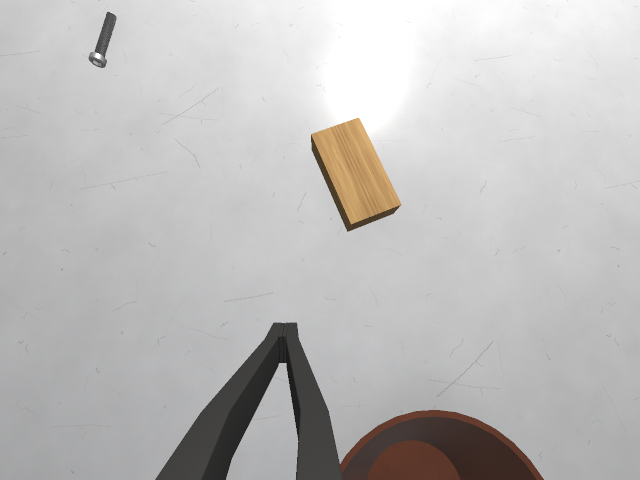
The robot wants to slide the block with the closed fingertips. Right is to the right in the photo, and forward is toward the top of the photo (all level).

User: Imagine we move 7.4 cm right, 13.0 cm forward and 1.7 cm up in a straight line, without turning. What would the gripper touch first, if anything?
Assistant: Nothing
